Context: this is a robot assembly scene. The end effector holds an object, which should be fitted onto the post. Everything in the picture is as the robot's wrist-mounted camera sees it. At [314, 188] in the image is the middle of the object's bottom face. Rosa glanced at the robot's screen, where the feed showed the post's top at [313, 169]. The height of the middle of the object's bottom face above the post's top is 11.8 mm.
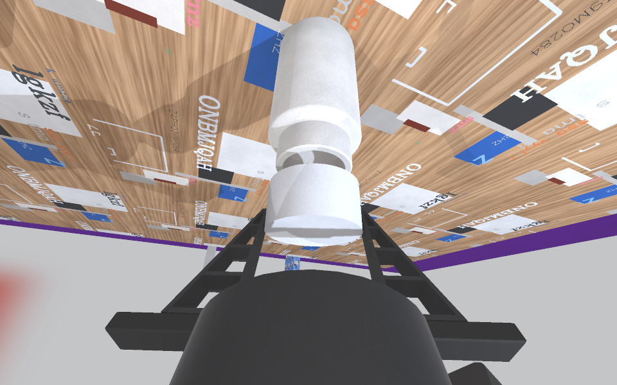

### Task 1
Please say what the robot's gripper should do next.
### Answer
It's lined up and straight, so slide it straight on.
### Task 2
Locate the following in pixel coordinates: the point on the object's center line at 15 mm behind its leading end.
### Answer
[313, 212]
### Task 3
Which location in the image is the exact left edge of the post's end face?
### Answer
[277, 168]
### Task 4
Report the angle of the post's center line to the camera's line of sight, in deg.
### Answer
57.0
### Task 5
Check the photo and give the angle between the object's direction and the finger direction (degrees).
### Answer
31.3
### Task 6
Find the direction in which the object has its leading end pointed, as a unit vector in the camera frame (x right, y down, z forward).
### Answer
[0.03, -0.89, 0.46]
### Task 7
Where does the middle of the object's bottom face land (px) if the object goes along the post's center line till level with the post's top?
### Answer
[314, 170]
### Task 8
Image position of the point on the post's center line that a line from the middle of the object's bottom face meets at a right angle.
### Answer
[313, 187]
